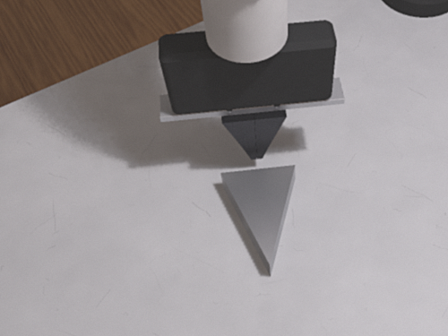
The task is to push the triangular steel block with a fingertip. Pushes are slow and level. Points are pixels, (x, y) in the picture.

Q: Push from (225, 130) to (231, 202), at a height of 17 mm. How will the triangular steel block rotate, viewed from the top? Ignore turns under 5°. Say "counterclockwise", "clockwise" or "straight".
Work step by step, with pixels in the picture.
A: In the picture, it goes mostly down.
The center of mass is at (262, 205). Projected to the push's height, it's at (261, 201).
The push's line passes left of the center of mass.
Pushing down, left of the center of mass, turns it counterclockwise.
Answer: counterclockwise
